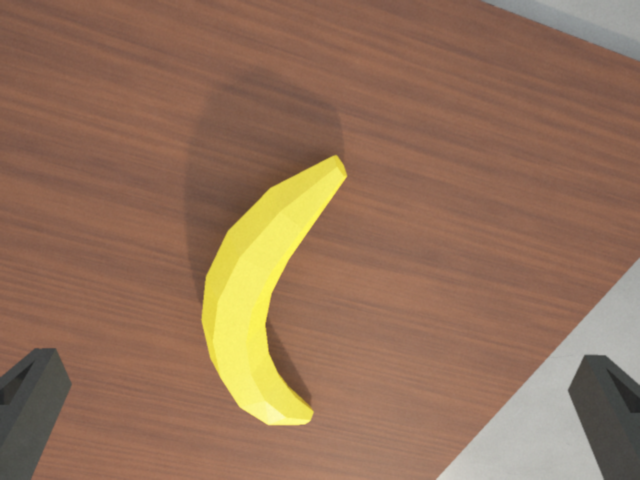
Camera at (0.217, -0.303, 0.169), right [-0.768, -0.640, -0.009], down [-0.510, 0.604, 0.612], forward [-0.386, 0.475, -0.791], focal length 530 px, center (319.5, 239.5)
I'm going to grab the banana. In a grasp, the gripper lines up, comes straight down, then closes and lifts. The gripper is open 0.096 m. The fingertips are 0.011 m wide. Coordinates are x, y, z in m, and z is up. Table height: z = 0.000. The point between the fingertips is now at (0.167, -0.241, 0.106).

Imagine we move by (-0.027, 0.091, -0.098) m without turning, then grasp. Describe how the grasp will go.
It's held firmly, and lifts cleanly.

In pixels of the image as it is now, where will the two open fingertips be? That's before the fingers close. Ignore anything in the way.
(127, 314) and (347, 317)
